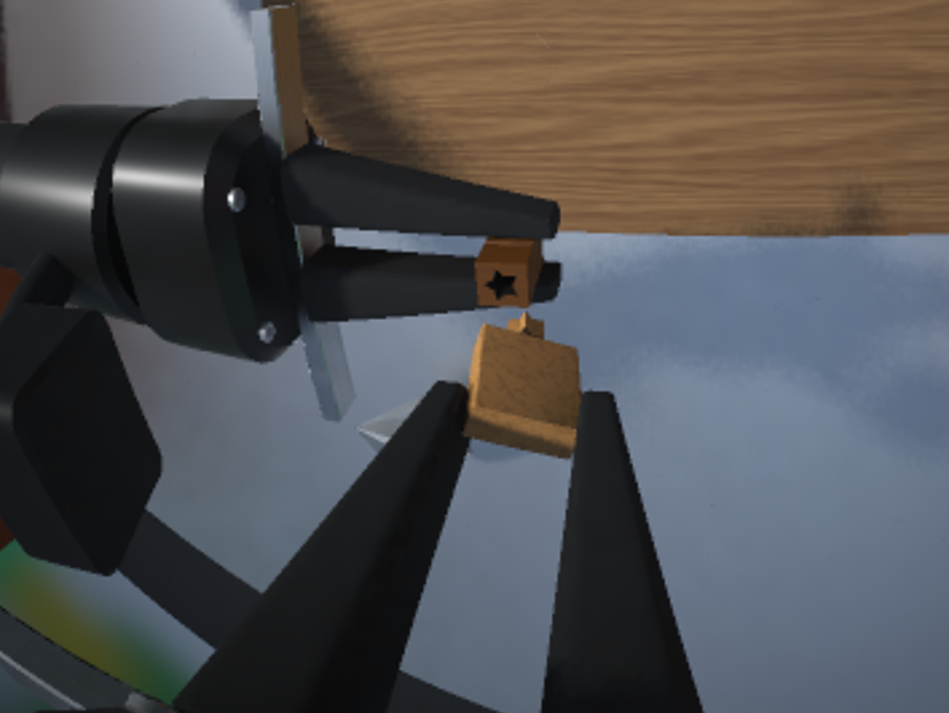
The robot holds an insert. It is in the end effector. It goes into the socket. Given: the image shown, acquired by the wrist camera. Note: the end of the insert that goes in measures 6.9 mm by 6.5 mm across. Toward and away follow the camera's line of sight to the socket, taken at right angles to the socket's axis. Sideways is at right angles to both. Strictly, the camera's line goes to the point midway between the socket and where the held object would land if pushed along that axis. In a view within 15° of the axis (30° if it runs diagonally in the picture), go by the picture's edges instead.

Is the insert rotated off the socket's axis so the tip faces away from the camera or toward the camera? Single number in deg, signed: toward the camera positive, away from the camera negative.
+3
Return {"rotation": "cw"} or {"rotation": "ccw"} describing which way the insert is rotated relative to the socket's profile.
{"rotation": "cw"}
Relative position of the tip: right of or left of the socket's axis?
Right
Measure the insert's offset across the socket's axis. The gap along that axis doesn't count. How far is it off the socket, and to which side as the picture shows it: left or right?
7.0 mm to the right
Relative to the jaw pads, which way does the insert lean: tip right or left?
Left
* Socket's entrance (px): [502, 285]
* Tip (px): [526, 324]
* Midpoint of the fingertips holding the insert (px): [525, 412]
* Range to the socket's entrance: 13.6 cm
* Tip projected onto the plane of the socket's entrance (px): [536, 288]
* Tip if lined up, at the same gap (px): [487, 321]
